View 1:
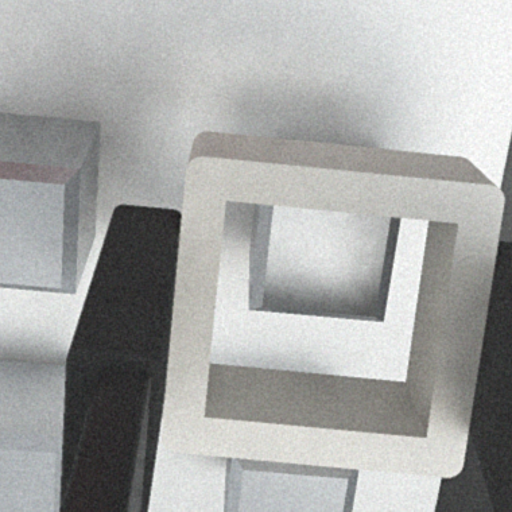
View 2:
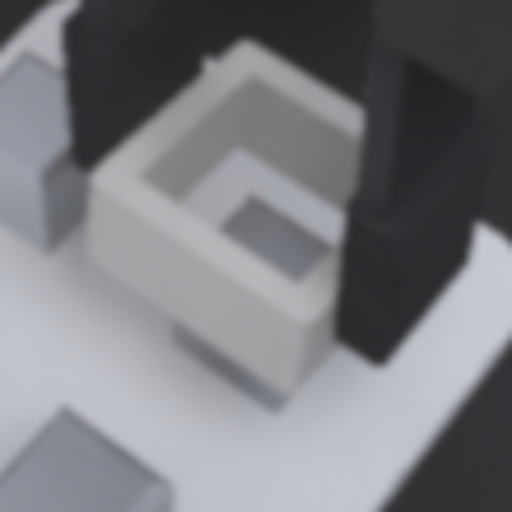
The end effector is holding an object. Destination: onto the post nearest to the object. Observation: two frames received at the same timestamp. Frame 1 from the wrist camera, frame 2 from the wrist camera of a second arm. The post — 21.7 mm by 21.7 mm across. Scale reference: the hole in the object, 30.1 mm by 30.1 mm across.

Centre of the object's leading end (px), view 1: x=318, y=278
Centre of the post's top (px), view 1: x=325, y=261
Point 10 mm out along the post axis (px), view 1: x=329, y=294
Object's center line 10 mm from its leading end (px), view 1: x=323, y=301
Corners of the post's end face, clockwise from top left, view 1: x=273, y=204, x=391, y=214, x=374, y=316, x=262, y=306
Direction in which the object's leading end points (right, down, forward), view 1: [0.00, -0.20, 0.98]
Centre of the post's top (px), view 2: x=265, y=266
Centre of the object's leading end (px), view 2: x=258, y=247
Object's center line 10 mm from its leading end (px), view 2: x=267, y=207
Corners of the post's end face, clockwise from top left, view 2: x=253, y=201, x=342, y=258, x=278, y=335, x=188, y=274
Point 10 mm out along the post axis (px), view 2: x=267, y=233
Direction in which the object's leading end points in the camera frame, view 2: [-0.04, 0.72, 0.69]
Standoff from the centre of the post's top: 5.0 mm
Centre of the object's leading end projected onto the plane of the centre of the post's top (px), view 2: x=258, y=263
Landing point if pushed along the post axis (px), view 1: x=316, y=262
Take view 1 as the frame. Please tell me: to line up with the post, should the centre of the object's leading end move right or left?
Right
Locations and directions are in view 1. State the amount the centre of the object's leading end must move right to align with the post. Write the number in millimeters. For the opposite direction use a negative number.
1.3
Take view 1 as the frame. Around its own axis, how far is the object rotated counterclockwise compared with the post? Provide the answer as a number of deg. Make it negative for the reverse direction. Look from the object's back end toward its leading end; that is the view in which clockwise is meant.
0
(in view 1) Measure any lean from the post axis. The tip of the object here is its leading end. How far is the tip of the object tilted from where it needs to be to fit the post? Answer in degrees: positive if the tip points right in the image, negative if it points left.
-2°
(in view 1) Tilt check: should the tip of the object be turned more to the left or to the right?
right
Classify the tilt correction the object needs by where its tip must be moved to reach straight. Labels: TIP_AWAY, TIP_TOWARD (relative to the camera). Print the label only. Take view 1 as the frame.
TIP_TOWARD
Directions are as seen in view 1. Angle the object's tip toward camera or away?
toward
